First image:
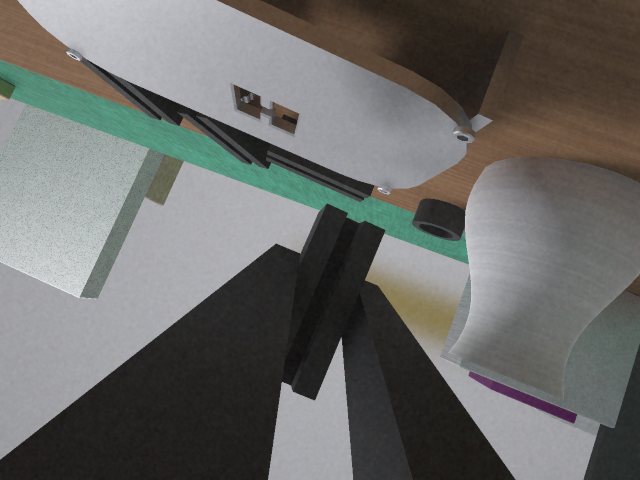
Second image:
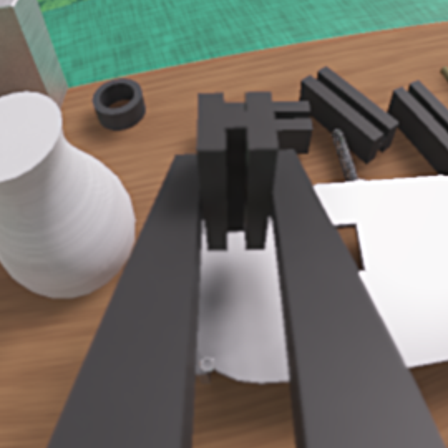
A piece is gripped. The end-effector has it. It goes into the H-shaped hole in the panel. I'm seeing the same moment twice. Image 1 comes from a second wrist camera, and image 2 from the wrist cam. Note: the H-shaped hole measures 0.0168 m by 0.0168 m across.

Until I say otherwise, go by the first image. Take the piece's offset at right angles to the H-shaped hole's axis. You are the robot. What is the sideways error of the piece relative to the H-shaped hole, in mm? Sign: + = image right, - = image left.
+30 mm

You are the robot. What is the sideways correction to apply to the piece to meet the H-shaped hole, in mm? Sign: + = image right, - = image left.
-30 mm
